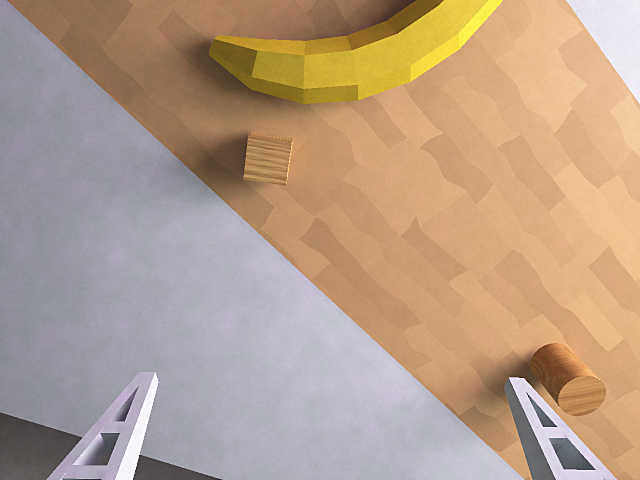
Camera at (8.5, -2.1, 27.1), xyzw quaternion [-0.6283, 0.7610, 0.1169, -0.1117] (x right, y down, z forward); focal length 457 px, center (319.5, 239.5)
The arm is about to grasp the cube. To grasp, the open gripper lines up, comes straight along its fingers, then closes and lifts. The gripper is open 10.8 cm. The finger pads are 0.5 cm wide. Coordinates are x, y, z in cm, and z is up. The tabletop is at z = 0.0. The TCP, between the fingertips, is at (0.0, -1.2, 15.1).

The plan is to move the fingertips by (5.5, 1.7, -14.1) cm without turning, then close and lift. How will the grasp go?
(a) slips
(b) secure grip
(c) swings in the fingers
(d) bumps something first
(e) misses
b

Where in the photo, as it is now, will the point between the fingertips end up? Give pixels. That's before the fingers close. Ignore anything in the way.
(274, 151)
